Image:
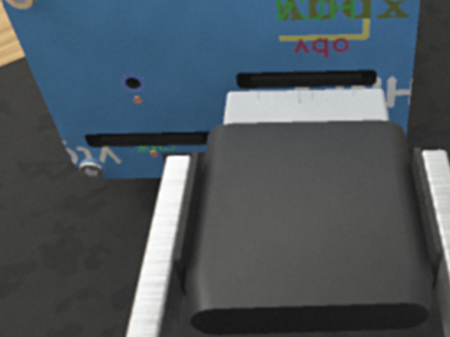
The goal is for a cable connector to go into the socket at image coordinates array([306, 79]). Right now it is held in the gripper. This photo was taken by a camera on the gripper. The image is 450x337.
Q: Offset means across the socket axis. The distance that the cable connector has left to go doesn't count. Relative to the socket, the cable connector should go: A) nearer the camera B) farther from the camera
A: B
